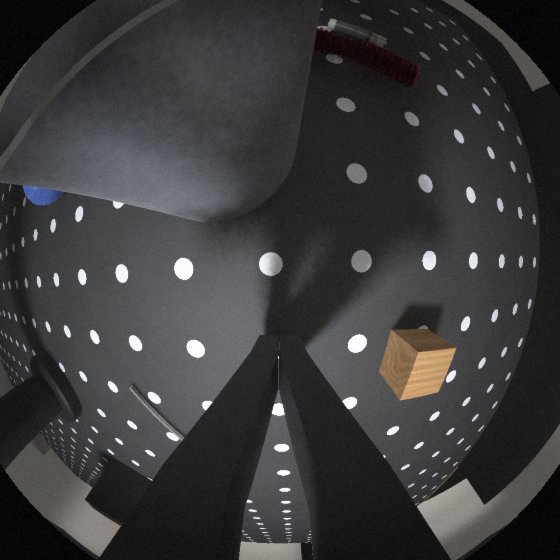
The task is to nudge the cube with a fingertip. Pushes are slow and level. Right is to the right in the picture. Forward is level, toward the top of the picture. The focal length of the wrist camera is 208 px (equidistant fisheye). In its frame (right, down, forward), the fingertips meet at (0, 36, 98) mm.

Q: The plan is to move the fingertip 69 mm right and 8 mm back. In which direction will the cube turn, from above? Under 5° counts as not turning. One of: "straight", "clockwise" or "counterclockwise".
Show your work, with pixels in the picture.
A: The push goes from (278, 353) to (401, 357).
In the picture, it goes mostly right.
The center of mass is at (416, 361). Projected to the push's height, it's at (411, 357).
The push's line passes through the center of mass.
Pushing right, through the center of mass, slides it with almost no turn.
Answer: straight

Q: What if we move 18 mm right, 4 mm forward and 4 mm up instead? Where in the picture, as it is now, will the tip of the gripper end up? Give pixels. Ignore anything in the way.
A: (316, 349)

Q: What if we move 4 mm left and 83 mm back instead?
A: (273, 449)

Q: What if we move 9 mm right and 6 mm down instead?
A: (296, 347)

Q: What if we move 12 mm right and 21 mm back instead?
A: (301, 385)
